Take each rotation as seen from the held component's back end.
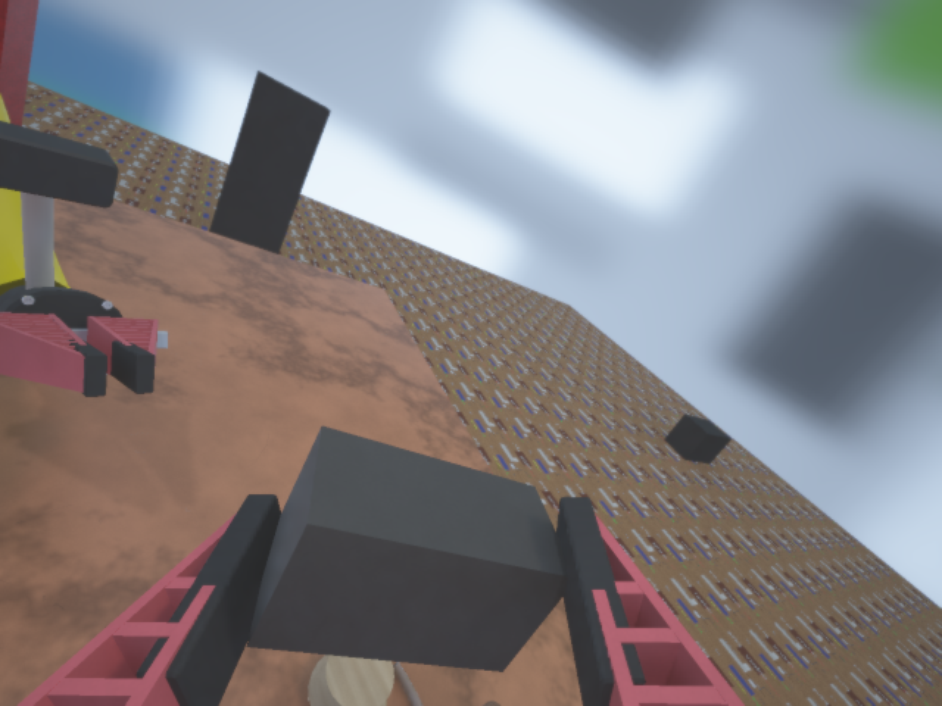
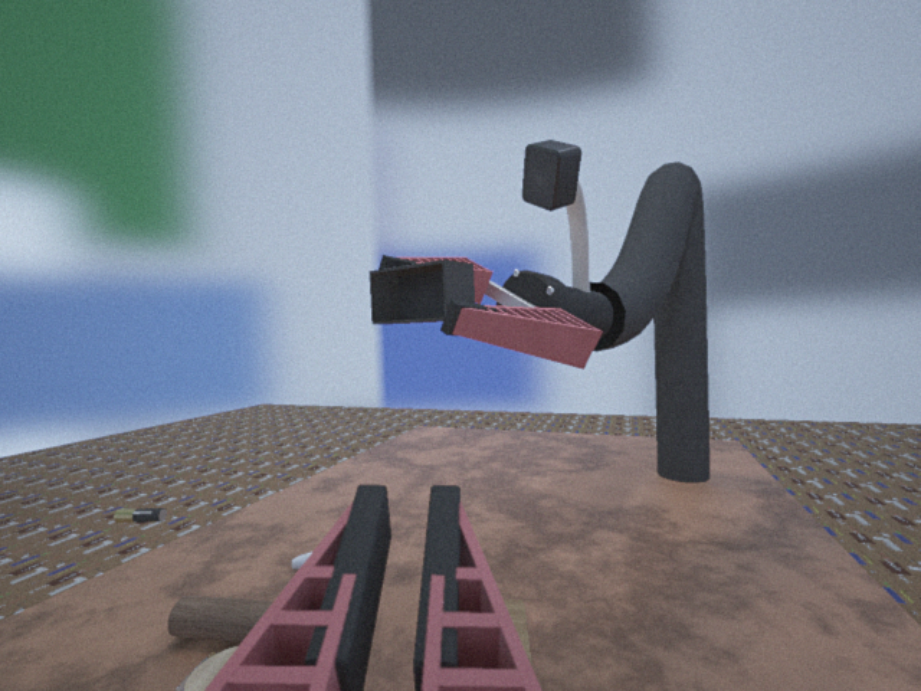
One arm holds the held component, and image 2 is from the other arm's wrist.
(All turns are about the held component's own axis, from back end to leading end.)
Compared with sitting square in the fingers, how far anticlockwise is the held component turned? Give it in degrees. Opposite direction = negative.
-28
